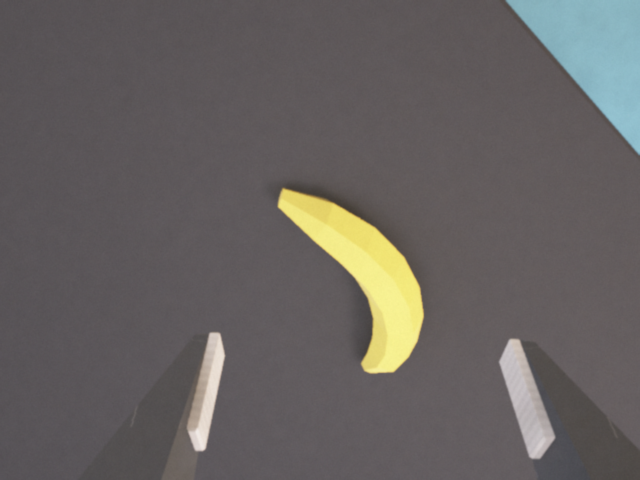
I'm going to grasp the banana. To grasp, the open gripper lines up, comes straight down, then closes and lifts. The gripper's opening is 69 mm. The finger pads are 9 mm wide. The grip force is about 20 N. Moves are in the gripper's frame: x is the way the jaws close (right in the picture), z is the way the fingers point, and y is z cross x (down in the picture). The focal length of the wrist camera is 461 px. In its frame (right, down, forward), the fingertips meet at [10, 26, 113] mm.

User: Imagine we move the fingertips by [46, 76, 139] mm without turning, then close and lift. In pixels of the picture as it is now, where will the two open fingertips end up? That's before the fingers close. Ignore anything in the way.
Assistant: [360, 225] and [479, 227]

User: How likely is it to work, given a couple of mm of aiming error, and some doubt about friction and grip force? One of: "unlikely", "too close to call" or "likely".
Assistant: unlikely
